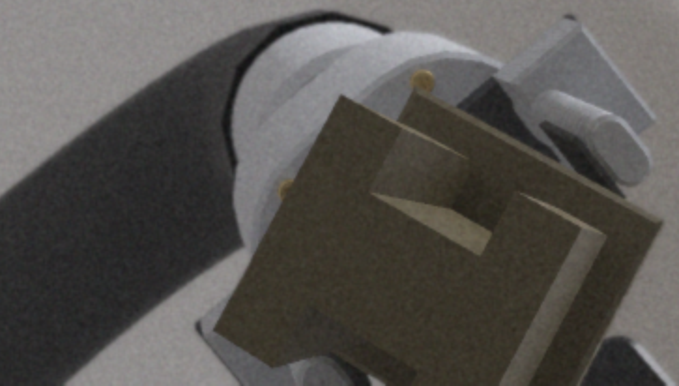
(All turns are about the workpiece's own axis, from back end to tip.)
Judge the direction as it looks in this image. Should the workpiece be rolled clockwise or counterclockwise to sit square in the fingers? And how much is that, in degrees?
20.9° clockwise

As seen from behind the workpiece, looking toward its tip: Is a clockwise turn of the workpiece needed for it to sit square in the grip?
no

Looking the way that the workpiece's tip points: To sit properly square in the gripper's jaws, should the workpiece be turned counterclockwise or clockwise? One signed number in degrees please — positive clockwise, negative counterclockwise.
-20.9
